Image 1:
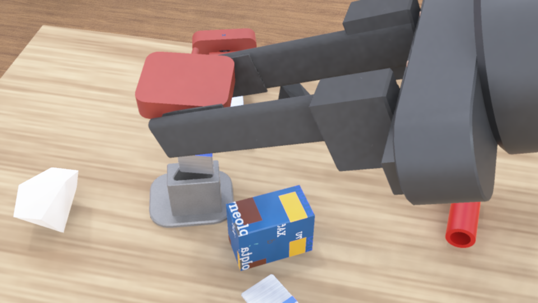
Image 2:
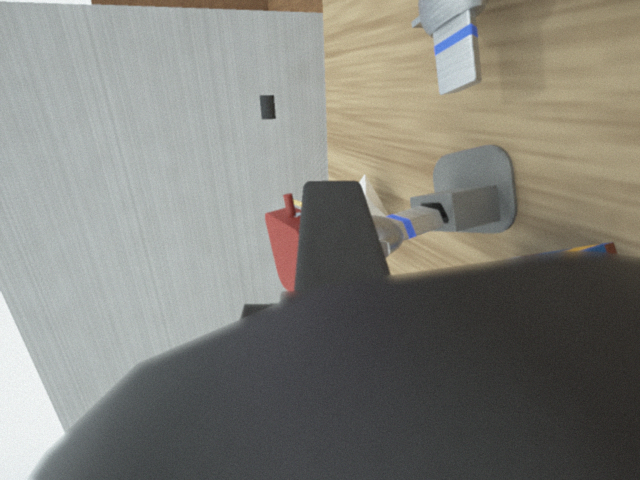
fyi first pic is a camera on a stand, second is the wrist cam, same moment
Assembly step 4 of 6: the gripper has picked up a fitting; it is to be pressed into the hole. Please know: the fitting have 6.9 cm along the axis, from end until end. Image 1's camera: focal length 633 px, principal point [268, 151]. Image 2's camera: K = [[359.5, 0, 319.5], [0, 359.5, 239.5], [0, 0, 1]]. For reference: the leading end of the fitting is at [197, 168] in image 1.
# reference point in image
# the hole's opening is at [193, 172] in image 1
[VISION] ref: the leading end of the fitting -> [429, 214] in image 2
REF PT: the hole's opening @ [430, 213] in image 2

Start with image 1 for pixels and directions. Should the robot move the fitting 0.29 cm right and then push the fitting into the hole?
No. That move goes the wrong way. Swing the fitting's tail end 5° to the far side, pivoting on its tip. Twist it 11° counterclockwise, as seen from its tail end. Shift the fitting 0.29 cm left. Then push it straight in.

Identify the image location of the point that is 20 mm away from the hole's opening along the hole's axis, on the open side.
[189, 146]

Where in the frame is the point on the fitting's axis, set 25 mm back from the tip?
[193, 138]

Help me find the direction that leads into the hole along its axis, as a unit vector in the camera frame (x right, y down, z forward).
[0.00, 0.70, 0.71]

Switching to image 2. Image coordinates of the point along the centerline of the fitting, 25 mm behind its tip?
[383, 230]

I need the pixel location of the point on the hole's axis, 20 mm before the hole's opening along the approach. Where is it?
[394, 221]

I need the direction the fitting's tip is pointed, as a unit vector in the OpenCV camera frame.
[0.89, -0.29, 0.35]

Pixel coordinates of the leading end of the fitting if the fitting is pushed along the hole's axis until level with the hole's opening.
[435, 213]

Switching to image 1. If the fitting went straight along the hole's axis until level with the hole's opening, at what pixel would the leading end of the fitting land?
[198, 172]

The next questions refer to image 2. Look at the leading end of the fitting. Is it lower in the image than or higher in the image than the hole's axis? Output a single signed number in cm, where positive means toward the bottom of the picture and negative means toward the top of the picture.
0.05

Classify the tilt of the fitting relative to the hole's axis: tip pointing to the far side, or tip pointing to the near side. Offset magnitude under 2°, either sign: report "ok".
ok

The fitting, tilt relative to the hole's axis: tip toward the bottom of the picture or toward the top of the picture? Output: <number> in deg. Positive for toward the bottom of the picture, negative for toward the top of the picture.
-5

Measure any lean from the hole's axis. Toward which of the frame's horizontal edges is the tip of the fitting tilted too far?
Toward the top edge
